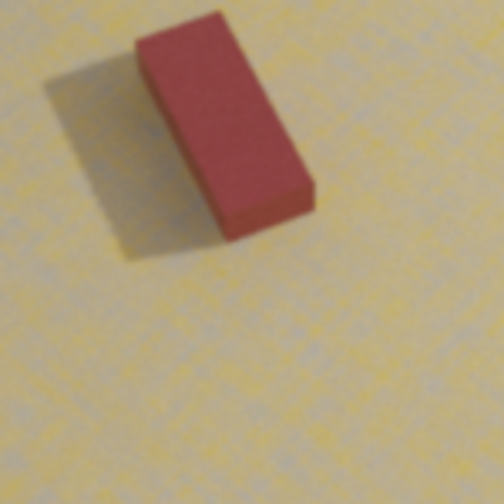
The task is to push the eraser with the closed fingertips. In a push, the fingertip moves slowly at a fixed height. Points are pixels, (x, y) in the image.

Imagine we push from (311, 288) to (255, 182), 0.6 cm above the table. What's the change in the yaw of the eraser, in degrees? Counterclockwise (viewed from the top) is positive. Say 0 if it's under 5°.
0
